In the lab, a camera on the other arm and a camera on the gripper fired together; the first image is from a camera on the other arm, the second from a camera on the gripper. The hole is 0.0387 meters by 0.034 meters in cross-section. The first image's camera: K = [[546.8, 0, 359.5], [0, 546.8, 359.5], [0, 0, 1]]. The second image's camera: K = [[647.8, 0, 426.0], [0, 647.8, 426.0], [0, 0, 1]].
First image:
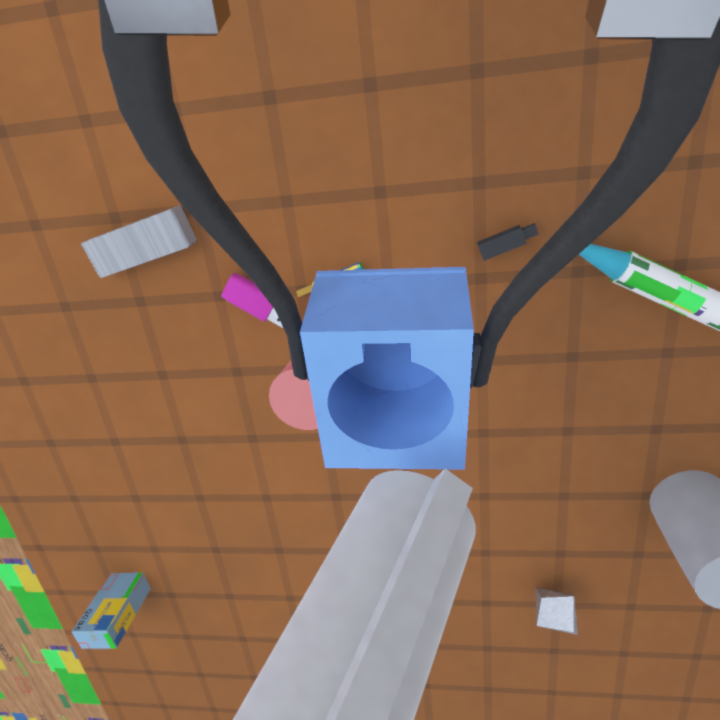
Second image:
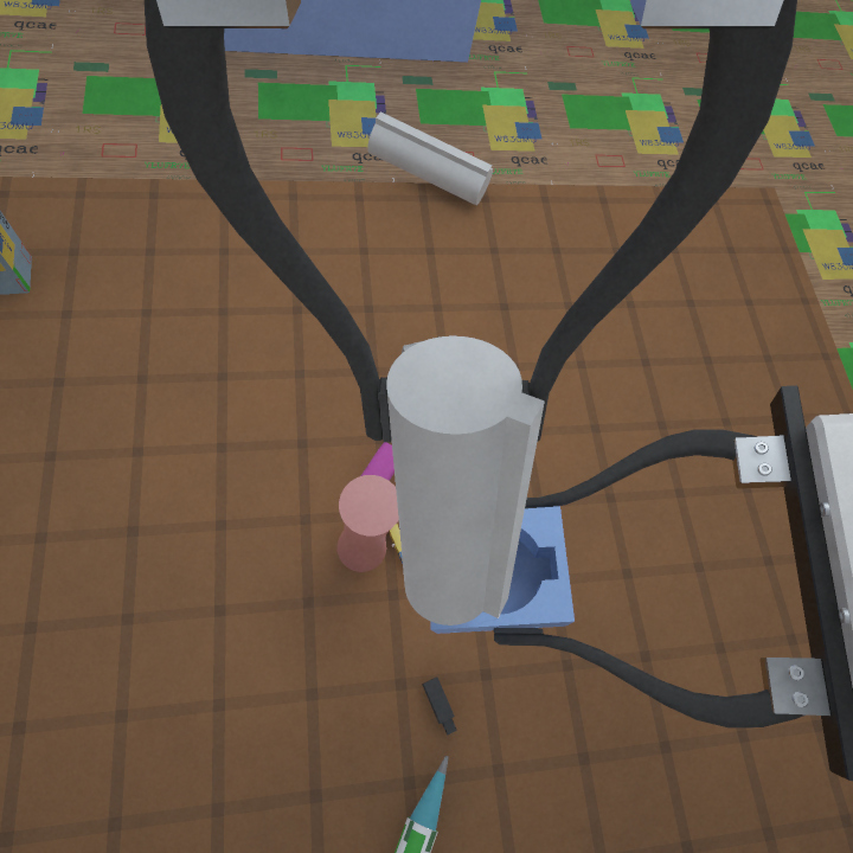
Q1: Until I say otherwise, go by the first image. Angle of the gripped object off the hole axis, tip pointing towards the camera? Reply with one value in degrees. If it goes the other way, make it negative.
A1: -5

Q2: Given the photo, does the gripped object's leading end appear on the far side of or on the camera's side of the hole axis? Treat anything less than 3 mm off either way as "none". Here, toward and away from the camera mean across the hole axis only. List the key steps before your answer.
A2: Tip at (418, 514), hole at (390, 407)
Gap along the axis ≈ 22.0 mm
Pushed straight in, it lands at (418, 449)
Its miss has a component of 40.8 px away from the camera
Scale that way ≈ 2.49 px/mm
Offset = 40.8 / 2.49 = 16.4 mm
So: far side

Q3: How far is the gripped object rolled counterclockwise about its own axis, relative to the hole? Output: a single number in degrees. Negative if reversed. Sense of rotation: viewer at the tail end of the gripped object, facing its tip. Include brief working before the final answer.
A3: Across its tip, its midline runs from (371, 480) to (465, 548)
Matched to the hole, that would run from (365, 498) to (475, 532)
So it's rolled about 30° clockwise
So: -30

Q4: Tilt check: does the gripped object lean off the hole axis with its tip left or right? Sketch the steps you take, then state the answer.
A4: Tip at (418, 514)
30 mm back along its center line: (371, 617)
If it were straight, that would be at (418, 634)
The difference has a component of 47.0 px left
At about 4.68 px/mm, that's 47.0 / 4.68 = 10.0 mm
Its tail end leans asin(10.0 / 30) = 19° that way, so its tip points right
So: right

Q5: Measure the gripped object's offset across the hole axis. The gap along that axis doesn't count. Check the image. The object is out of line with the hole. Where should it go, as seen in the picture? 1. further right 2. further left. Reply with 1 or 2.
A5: 2

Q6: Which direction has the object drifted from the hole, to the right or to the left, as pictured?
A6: It has drifted to the right.
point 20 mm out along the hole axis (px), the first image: (386, 465)
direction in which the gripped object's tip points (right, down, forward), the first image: [0.41, -0.53, 0.74]
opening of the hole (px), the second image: (497, 566)
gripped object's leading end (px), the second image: (449, 582)
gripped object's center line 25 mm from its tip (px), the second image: (450, 544)
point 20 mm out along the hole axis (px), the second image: (497, 558)
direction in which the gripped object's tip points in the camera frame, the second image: [0.02, 0.64, 0.77]
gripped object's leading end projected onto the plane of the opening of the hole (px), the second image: (452, 589)
